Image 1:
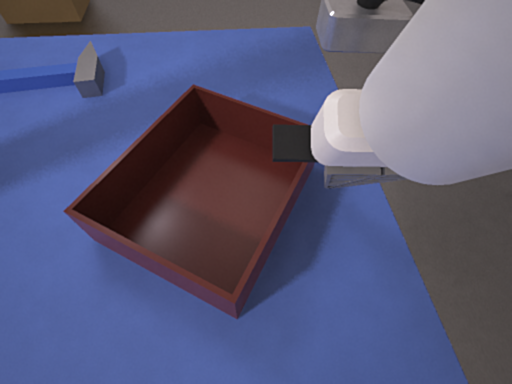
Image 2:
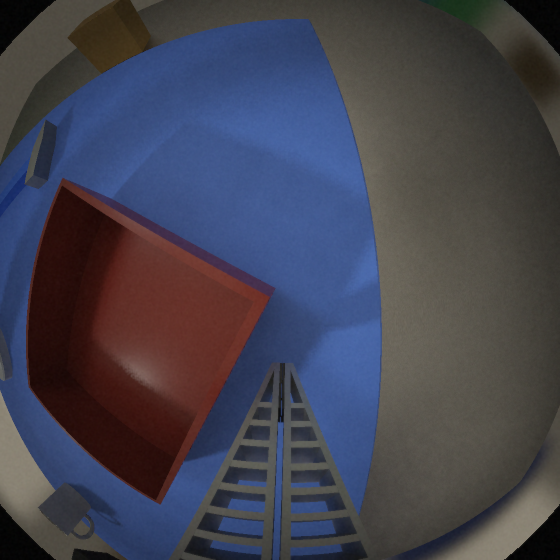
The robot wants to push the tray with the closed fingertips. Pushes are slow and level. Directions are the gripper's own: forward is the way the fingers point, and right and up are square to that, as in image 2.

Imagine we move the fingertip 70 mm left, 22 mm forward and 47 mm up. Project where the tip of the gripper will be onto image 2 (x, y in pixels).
(147, 260)

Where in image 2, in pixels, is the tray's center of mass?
(117, 351)

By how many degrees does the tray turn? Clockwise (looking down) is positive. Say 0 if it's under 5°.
-29
